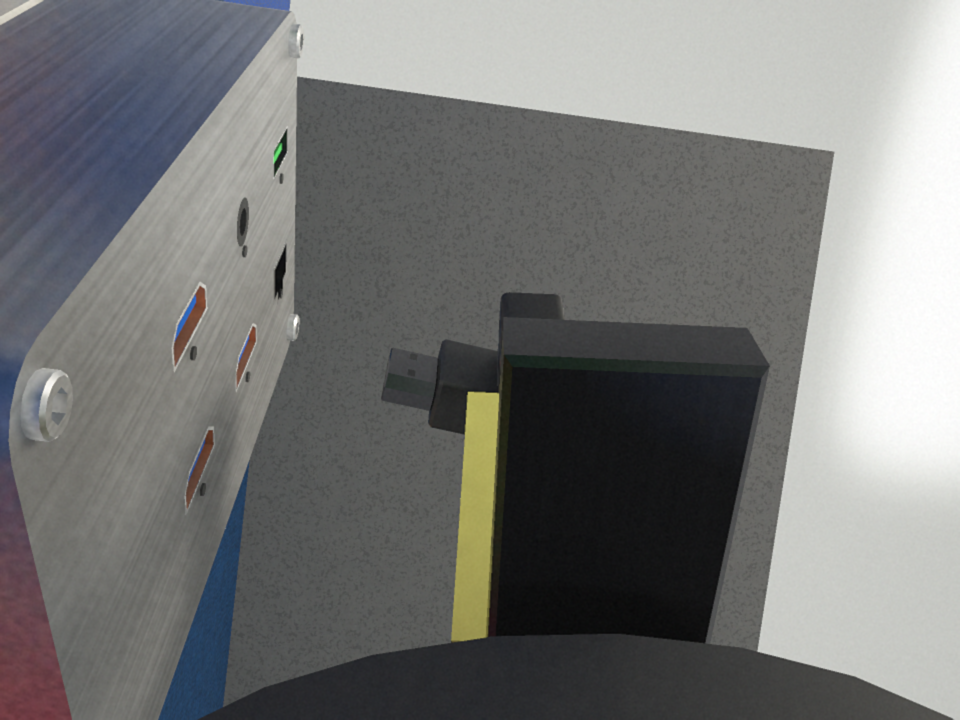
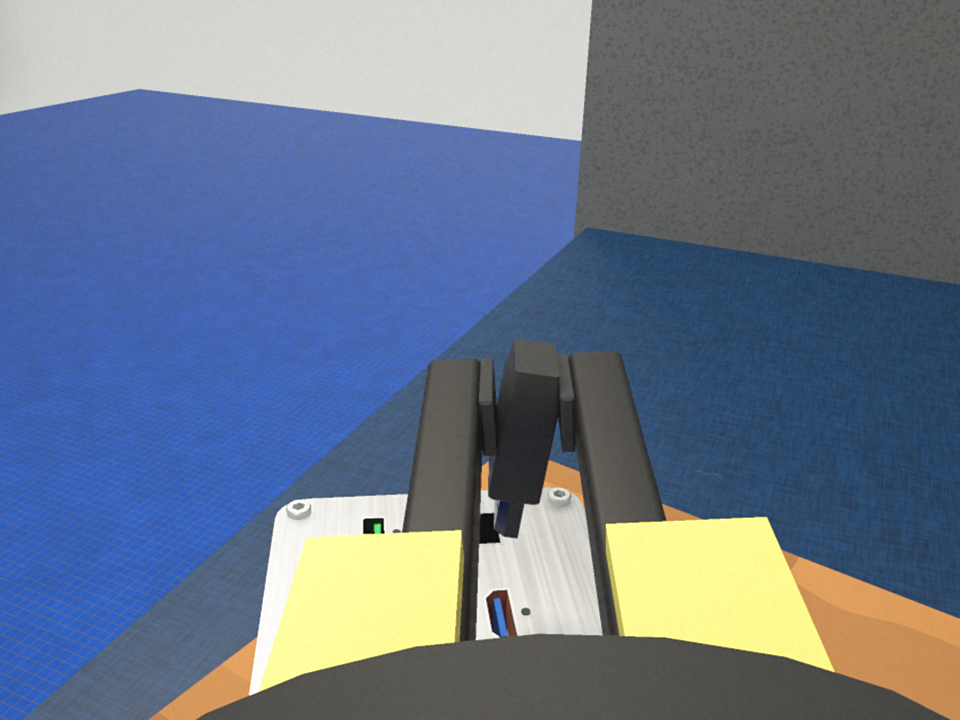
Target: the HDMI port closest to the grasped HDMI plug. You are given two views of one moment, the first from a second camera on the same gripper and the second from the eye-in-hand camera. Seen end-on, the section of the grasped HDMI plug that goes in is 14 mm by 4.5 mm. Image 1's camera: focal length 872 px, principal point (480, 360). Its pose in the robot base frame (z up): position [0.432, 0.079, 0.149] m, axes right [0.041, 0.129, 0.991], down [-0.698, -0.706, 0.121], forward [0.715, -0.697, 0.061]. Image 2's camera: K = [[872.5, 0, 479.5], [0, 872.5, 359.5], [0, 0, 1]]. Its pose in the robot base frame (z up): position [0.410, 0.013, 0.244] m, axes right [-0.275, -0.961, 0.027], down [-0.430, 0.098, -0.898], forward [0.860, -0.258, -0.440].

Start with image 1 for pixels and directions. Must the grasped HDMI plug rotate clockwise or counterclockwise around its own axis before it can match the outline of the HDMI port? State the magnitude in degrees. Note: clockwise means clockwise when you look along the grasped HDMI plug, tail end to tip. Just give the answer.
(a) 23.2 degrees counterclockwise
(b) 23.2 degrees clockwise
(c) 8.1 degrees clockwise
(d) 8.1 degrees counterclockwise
d
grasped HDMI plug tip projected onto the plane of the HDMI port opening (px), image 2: (500, 614)
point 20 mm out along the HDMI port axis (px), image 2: (504, 536)
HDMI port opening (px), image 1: (246, 352)

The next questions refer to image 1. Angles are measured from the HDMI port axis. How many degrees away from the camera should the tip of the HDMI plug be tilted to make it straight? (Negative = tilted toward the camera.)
3.7°
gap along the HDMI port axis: 25 mm
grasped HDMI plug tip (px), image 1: (386, 370)
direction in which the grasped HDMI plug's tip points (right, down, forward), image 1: [-0.97, -0.22, -0.12]
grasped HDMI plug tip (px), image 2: (505, 516)
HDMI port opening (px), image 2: (500, 614)
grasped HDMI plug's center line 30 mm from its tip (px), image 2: (531, 381)
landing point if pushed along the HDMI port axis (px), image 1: (246, 353)
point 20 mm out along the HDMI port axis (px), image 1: (358, 366)
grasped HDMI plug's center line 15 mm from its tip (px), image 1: (467, 388)
